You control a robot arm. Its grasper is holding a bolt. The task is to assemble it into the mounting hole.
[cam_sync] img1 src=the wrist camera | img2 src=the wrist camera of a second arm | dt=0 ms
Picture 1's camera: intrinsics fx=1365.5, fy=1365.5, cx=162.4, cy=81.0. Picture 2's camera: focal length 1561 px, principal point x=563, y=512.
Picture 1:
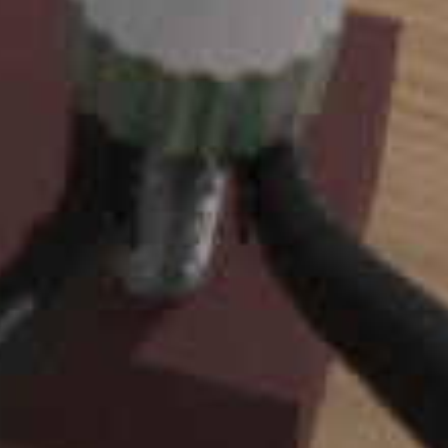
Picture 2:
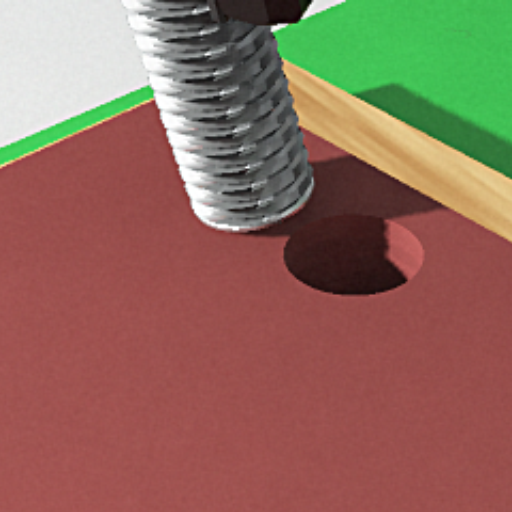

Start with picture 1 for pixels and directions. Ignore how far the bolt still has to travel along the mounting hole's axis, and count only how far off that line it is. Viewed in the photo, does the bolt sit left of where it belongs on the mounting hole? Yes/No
No

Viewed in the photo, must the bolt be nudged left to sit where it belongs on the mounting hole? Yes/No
Yes

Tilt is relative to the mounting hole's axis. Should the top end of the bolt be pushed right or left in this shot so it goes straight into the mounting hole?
Left.

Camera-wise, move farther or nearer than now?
Farther

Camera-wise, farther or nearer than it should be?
Nearer

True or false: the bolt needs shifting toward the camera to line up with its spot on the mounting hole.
False

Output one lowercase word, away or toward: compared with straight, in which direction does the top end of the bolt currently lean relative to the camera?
away

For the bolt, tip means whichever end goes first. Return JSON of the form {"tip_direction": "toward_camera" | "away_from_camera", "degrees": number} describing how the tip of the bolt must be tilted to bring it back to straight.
{"tip_direction": "away_from_camera", "degrees": 6}

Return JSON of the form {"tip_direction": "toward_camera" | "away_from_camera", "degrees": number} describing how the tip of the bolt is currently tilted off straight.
{"tip_direction": "toward_camera", "degrees": 6}
